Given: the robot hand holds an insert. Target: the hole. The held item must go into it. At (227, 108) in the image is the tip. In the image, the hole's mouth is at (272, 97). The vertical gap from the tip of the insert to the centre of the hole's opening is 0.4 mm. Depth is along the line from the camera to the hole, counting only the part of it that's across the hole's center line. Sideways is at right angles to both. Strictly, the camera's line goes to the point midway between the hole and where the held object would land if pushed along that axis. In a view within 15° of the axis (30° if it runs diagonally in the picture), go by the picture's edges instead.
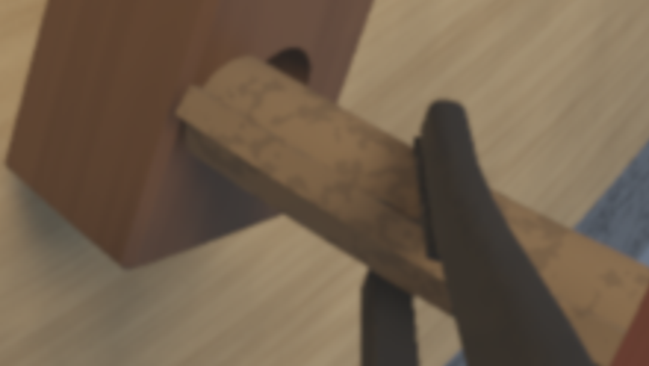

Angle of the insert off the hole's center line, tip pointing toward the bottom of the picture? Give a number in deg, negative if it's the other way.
1
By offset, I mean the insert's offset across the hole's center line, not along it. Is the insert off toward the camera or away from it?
toward
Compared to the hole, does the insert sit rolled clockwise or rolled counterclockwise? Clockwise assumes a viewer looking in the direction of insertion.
Clockwise
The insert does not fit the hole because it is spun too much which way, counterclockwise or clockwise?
clockwise
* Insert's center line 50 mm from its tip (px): (518, 277)
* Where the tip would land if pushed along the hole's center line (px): (225, 106)
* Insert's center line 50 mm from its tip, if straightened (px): (515, 285)
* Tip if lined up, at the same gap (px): (274, 98)
